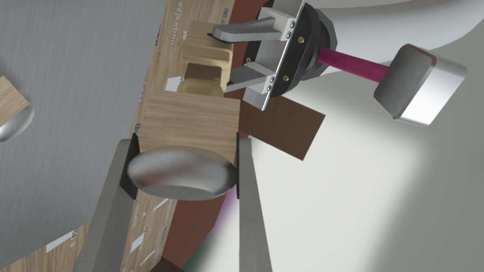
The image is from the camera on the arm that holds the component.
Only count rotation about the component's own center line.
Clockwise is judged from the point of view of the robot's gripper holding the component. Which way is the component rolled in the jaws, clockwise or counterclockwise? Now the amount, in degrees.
Clockwise, 9°

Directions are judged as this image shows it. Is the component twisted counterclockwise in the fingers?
No
